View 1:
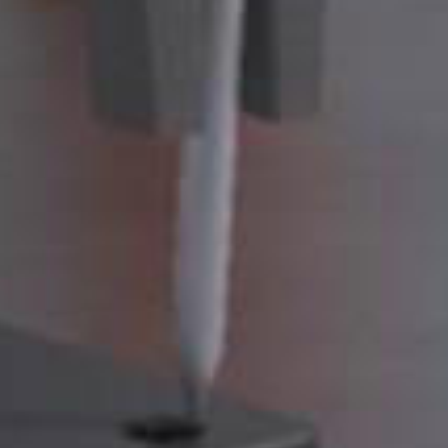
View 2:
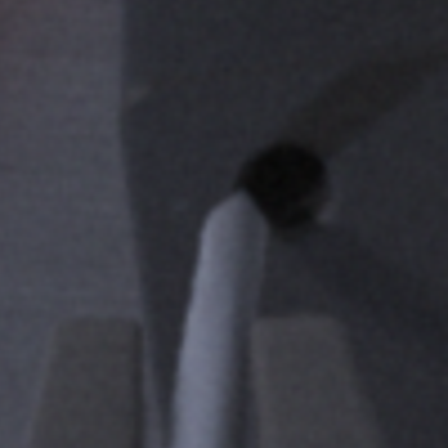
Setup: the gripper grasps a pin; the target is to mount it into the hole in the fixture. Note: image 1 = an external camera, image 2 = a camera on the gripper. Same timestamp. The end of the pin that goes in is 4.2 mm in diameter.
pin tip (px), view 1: (192, 420)
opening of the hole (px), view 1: (162, 429)
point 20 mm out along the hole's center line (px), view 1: (153, 204)
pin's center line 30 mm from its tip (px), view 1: (212, 77)
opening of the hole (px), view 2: (288, 191)
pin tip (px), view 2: (242, 194)
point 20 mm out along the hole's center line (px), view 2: (308, 313)
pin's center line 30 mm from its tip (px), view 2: (210, 391)
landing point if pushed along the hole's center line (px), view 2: (242, 193)
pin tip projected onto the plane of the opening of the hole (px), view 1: (192, 422)
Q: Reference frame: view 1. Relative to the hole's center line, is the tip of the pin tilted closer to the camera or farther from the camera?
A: closer
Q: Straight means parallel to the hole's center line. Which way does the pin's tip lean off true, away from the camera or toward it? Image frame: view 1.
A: Toward
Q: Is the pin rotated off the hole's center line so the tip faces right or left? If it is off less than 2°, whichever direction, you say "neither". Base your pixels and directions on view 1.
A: left
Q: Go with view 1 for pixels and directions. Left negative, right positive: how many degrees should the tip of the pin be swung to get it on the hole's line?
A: 5.0°
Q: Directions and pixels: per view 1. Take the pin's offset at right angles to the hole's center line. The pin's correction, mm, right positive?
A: -3 mm
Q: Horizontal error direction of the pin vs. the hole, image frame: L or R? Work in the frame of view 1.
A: R
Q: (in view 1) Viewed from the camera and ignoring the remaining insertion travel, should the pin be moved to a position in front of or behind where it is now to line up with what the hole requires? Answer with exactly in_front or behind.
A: in_front
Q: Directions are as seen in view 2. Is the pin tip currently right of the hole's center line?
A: no
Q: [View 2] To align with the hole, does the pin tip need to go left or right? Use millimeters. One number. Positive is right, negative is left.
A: 3
